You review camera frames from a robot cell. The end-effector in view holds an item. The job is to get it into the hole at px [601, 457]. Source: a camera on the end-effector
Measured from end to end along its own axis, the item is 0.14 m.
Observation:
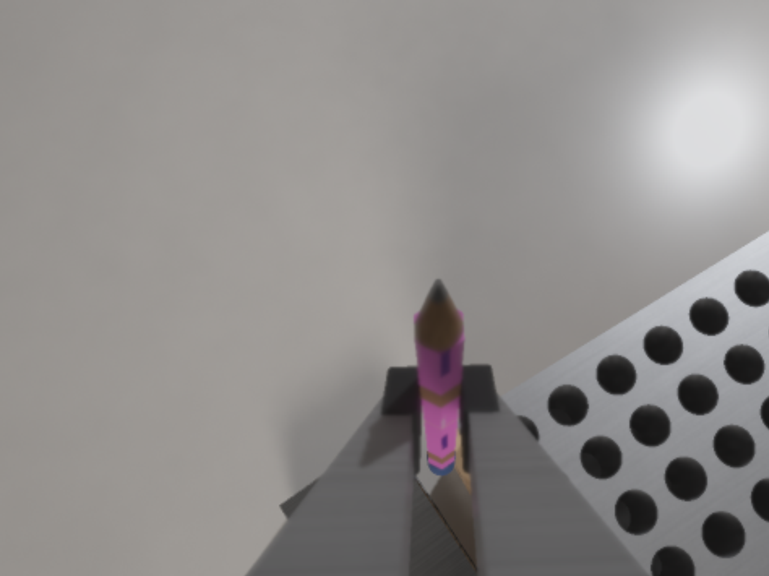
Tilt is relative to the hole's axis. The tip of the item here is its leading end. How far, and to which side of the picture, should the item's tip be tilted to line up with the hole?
3° to the right

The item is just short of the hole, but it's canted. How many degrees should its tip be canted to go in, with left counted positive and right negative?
-3°

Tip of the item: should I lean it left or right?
Right.

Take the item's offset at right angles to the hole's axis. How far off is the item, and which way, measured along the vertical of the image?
1 mm toward the bottom

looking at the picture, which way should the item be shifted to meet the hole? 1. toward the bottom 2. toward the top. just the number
2

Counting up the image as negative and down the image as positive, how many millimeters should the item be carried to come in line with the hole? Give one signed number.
-1 mm

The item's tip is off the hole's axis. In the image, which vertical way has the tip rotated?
Down

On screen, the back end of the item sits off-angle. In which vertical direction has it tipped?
Up

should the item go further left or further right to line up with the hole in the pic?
further right
